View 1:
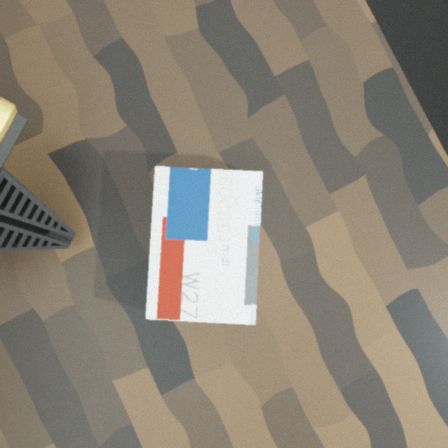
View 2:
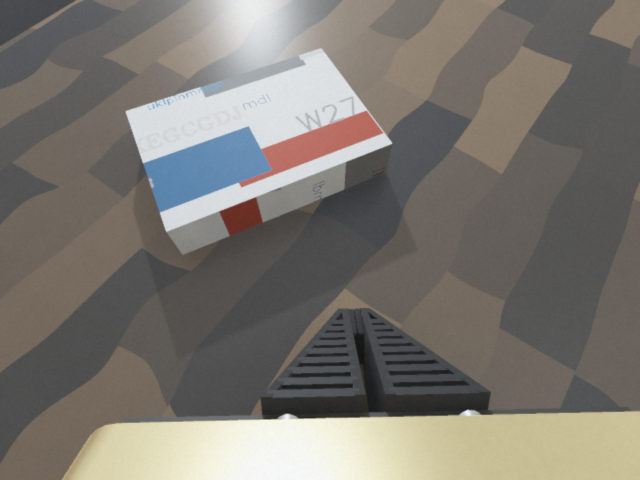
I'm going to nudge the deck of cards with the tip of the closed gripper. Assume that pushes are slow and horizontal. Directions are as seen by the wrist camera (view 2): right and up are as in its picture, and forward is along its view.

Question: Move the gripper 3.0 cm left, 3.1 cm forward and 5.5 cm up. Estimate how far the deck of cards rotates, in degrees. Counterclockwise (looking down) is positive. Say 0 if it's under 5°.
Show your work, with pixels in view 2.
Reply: The push goes from (353, 322) to (273, 169).
In view 2, it goes mostly up.
The center of mass is at (258, 142). Projected to the push's height, it's at (259, 149).
The push's line passes through the center of mass.
Pushing up, through the center of mass, slides it with almost no turn.
Answer: 0

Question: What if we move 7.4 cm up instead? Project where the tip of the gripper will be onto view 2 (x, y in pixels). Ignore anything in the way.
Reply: (353, 95)

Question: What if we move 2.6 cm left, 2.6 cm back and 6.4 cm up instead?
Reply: (263, 97)

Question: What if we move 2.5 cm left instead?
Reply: (276, 322)
